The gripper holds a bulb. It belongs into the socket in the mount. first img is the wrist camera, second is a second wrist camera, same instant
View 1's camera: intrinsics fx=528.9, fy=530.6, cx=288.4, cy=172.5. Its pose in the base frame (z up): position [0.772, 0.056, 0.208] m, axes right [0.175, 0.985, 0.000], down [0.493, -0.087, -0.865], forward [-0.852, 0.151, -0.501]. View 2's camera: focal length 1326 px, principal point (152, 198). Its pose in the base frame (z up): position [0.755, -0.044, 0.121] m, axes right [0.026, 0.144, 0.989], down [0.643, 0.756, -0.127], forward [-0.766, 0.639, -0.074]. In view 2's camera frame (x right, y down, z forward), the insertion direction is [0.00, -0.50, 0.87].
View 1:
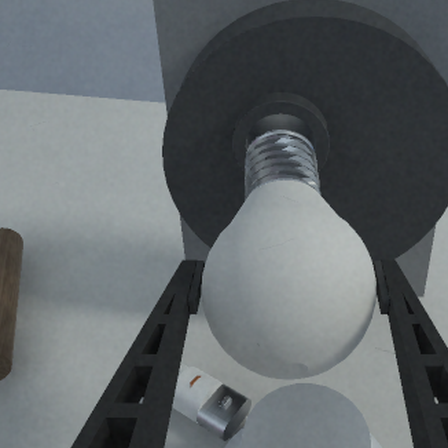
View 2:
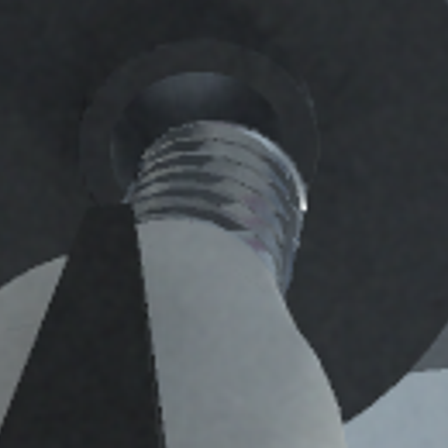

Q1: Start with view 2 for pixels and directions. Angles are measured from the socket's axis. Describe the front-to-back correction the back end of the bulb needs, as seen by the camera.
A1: Leaning toward the camera
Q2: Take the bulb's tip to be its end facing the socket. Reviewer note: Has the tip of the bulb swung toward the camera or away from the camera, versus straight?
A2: The tip has swung 4.1° toward the camera.
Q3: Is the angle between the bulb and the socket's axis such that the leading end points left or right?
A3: Right
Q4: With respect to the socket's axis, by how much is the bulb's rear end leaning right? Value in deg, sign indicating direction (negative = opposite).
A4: -14.0
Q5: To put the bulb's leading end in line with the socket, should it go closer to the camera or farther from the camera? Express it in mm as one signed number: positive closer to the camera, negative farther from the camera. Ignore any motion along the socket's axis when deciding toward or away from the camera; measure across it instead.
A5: -0.3
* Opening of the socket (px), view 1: (280, 146)
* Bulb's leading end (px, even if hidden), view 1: (280, 154)
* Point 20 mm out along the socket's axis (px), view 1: (280, 172)
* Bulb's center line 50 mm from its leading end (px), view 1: (287, 268)
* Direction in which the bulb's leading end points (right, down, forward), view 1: [-0.06, -0.70, 0.71]
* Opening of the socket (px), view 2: (198, 152)
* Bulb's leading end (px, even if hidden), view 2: (222, 189)
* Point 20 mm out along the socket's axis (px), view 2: (202, 218)
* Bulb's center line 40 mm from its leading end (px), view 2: (159, 370)
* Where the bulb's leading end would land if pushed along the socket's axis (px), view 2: (218, 149)
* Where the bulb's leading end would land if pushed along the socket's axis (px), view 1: (280, 139)
